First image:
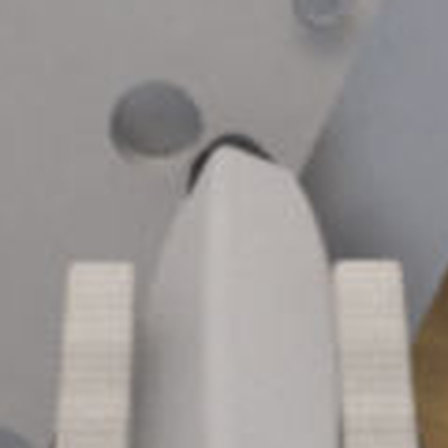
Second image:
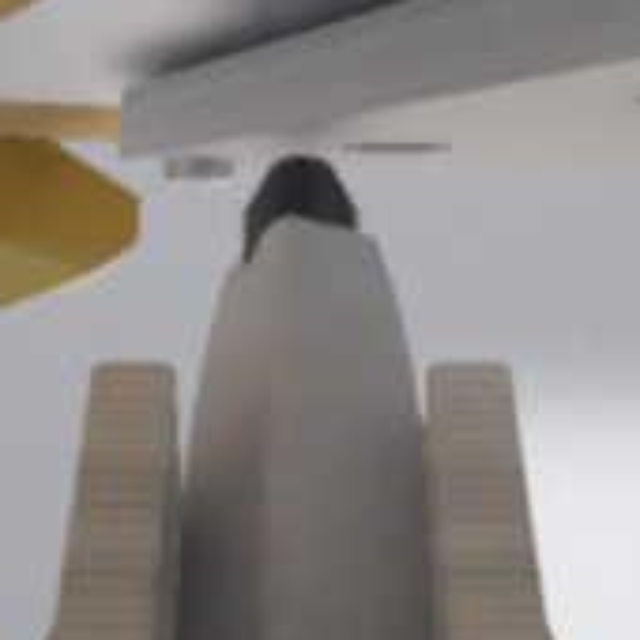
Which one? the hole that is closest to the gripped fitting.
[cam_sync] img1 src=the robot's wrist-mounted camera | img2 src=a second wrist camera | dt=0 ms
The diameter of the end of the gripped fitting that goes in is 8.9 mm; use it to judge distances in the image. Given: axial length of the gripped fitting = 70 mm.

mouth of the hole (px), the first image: (156, 126)
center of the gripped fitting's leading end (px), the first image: (233, 154)
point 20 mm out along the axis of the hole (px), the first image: (145, 180)
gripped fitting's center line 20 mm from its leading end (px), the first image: (234, 302)
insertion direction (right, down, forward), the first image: [0.00, -0.05, 1.00]
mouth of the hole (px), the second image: (397, 147)
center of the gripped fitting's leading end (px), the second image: (301, 172)
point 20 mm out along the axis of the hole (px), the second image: (404, 435)
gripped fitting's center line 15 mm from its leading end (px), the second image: (301, 374)
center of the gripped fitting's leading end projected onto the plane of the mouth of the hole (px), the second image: (301, 145)
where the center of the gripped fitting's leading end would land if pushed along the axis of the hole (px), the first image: (233, 149)

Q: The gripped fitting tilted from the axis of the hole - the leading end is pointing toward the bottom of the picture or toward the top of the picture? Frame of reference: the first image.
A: up

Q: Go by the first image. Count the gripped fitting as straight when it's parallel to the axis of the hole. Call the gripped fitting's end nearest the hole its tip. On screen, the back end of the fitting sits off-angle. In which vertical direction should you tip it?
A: Up

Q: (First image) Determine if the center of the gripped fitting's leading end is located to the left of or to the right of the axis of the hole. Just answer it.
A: right

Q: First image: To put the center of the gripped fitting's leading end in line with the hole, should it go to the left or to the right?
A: left

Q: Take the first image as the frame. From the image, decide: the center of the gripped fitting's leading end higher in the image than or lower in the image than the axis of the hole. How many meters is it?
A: 0.0022 m lower

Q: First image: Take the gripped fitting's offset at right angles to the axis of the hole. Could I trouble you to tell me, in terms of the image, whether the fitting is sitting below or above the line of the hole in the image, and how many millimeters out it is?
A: Below, 2.2 mm

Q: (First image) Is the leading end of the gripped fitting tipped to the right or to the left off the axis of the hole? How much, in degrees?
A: 0°
